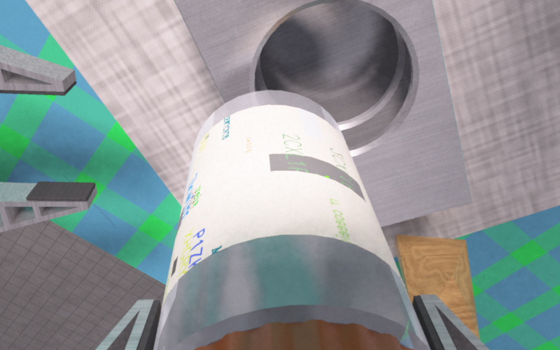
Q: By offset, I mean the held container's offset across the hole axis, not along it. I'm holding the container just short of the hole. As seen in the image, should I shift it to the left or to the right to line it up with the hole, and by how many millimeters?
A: To the right, 26.1 mm
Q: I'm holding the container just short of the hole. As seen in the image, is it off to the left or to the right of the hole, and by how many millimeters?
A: To the left, 26.1 mm
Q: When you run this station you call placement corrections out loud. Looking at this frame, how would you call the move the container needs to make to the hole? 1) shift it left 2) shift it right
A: 2
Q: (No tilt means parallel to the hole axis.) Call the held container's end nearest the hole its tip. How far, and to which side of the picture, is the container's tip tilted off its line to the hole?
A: 6° to the left
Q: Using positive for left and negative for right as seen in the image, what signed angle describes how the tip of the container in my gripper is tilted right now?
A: 6°
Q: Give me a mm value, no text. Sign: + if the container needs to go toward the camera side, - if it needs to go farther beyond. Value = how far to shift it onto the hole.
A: 24.3
